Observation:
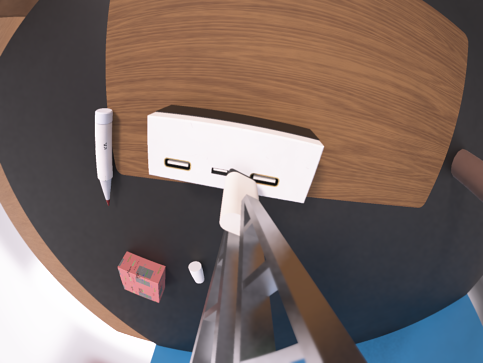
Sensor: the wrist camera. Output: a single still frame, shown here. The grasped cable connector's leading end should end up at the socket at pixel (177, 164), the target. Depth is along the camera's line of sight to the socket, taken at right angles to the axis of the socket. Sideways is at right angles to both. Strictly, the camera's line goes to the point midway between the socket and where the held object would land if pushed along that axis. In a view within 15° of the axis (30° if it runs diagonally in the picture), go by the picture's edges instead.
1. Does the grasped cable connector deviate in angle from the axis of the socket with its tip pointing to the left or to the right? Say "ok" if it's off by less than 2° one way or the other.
left
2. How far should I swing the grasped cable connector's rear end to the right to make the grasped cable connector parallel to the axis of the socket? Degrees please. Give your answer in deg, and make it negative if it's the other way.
-4.3
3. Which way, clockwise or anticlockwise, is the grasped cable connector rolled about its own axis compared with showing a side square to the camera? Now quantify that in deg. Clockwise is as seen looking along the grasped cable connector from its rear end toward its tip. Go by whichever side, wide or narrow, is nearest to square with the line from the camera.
clockwise, 29.6°
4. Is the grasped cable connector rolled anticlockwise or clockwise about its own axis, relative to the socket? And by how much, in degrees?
clockwise, 20.3°
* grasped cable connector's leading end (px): [241, 177]
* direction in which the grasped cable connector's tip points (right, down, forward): [0.00, -0.50, 0.86]
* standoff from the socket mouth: 2.6 mm
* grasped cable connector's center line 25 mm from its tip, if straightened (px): [237, 197]
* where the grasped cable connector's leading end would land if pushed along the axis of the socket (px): [241, 175]
